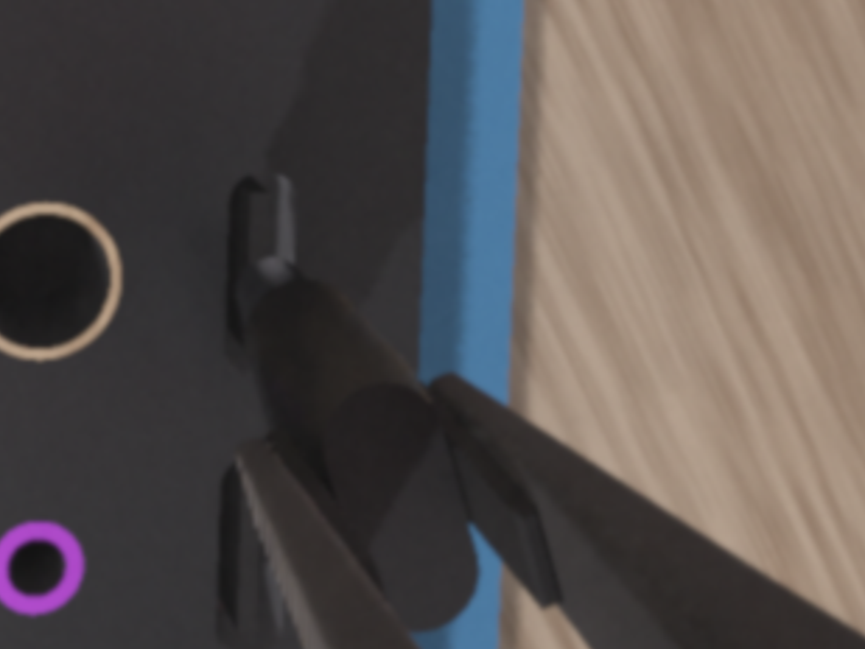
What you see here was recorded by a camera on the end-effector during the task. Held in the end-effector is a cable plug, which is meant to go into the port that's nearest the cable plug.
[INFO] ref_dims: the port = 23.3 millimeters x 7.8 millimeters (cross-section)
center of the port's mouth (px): (260, 275)
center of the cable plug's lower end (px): (289, 359)
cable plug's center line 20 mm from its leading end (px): (354, 445)
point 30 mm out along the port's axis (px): (362, 389)
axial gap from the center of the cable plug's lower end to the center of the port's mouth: 10 mm
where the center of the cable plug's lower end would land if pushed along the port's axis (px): (260, 324)

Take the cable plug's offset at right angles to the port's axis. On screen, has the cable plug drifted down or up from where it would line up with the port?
Down

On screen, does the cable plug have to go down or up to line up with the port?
Up

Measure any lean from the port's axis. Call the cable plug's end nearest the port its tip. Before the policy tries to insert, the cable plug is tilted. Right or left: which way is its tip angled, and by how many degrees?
Right, 2 degrees

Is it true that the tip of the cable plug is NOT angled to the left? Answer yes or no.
yes

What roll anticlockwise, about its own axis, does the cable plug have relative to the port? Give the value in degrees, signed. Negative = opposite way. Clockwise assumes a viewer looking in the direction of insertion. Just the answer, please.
18

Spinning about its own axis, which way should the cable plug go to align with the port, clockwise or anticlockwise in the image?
It should go clockwise.

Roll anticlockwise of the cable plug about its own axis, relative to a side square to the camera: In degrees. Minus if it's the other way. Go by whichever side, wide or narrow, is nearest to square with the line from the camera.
-20
